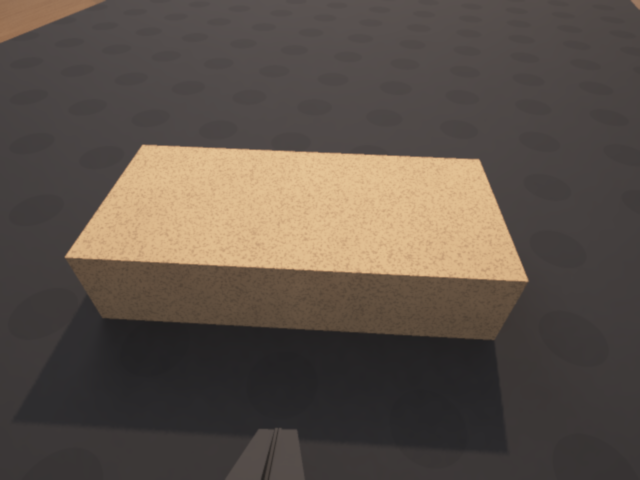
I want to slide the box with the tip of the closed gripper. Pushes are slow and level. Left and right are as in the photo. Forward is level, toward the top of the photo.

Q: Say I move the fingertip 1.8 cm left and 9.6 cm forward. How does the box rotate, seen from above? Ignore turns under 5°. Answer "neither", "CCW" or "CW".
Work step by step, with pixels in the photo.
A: The push goes from (278, 440) to (253, 211).
In the photo, it goes mostly up.
The center of mass is at (302, 233). Projected to the push's height, it's at (302, 239).
The push's line passes left of the center of mass.
Pushing up, left of the center of mass, turns it clockwise.
Answer: CW

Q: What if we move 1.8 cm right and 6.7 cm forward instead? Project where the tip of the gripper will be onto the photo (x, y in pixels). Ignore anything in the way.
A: (337, 260)

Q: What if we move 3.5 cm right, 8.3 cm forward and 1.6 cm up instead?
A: (381, 203)

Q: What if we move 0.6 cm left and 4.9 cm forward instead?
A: (270, 296)

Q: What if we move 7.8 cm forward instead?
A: (292, 241)

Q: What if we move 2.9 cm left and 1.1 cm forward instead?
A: (180, 399)

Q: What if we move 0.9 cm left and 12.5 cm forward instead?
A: (279, 174)
